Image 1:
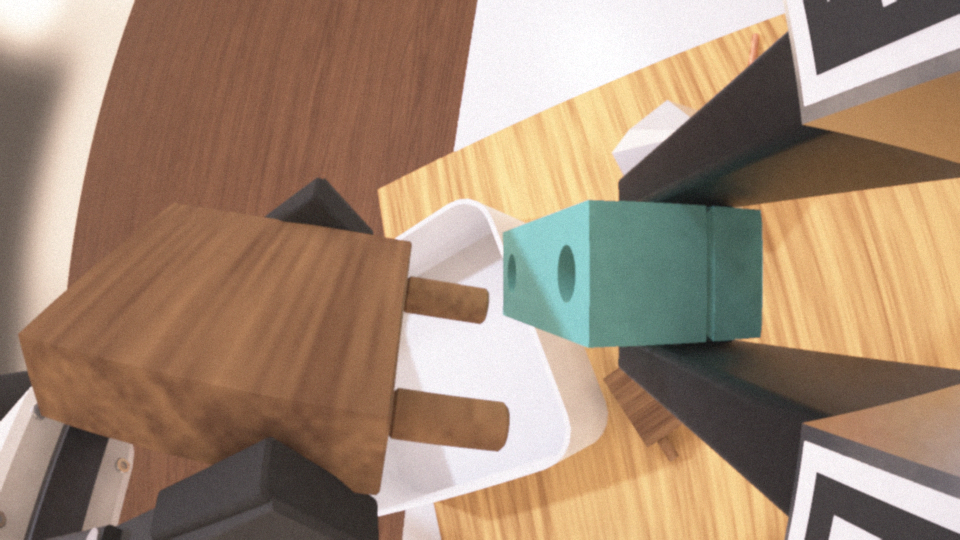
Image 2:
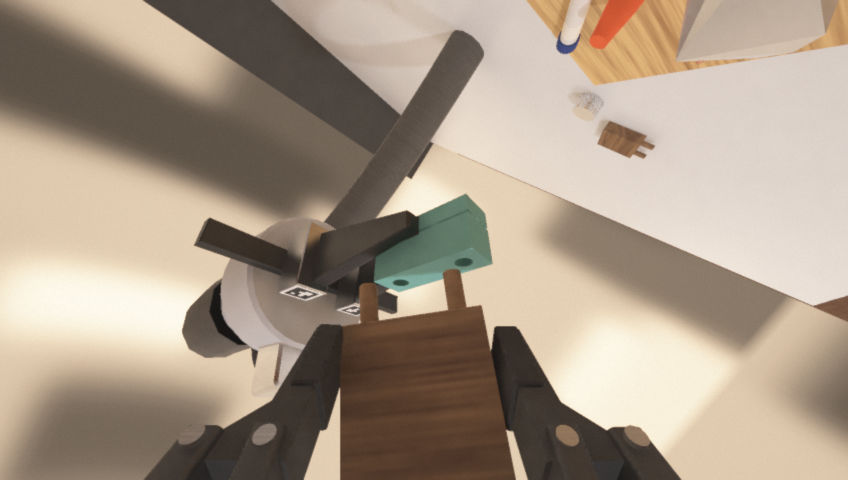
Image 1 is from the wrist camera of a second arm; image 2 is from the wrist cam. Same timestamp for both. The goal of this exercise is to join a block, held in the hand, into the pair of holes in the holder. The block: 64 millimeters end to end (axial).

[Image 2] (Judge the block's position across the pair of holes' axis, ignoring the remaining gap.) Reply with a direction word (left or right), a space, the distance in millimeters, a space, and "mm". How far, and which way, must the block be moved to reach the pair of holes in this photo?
right 8.4 mm
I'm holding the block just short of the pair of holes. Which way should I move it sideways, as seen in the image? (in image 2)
Right.
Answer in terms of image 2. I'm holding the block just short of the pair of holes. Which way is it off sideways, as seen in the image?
Left.
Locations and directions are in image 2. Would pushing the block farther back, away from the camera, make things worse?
No
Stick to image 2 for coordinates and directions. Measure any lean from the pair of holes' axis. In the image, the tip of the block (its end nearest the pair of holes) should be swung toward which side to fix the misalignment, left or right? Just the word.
right
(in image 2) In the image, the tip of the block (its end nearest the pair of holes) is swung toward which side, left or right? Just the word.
left
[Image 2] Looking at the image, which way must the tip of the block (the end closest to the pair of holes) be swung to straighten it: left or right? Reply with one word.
right
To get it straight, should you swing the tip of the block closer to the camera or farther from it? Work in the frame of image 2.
farther
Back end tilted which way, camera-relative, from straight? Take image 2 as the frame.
Away from the camera.
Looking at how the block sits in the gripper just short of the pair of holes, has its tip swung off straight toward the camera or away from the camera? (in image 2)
Its tip has swung 7° toward the camera.
